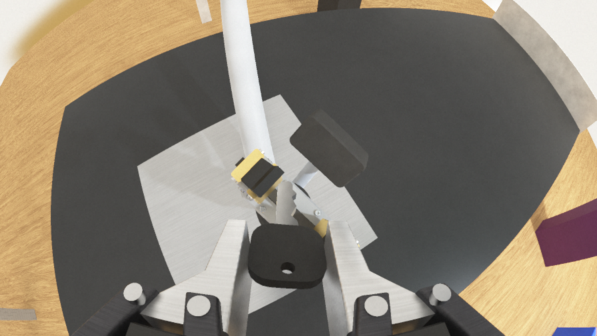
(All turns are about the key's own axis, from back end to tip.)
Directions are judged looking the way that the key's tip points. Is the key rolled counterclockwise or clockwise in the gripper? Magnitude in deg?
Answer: Clockwise, 6°

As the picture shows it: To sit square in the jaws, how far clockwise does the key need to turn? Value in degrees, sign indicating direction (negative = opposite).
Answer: -6

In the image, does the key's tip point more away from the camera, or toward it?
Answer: Away

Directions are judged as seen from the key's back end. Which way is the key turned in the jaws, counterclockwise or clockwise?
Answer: Clockwise
